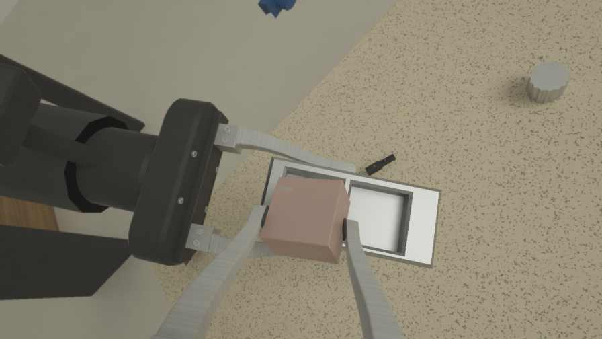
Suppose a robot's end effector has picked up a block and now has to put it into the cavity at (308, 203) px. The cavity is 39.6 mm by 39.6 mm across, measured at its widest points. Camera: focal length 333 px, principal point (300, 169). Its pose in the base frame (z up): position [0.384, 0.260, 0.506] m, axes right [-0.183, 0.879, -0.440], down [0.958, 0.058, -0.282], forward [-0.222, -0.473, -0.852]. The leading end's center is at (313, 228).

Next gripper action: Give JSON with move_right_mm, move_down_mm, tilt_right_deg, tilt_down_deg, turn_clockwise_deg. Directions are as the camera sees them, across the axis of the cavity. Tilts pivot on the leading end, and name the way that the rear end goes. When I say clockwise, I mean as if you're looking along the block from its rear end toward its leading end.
{"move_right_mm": -2.1, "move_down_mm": -18.2, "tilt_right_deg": 17, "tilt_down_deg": 22, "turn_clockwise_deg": 0}

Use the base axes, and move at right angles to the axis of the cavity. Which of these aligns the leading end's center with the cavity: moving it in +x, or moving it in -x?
-x

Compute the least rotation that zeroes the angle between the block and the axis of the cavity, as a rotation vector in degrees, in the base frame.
[-21, 17, -8]

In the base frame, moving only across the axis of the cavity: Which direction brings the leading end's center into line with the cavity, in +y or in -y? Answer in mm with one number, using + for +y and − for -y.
-4.9

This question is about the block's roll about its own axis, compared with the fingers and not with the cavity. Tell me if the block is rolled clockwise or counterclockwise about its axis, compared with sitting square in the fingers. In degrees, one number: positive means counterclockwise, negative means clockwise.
-6

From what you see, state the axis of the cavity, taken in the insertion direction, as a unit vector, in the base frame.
[0.00, -0.45, -0.89]
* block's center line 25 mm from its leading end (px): (301, 208)
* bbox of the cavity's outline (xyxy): [273, 169, 342, 238]
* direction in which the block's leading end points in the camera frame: [0.29, 0.57, 0.77]
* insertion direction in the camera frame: [0.00, 0.23, 0.97]

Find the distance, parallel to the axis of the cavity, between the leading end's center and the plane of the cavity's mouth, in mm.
Hard to tell when looking along the axis: roughly 7 to 31 mm. A look from the side would settle it.
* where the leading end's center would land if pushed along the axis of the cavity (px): (312, 230)
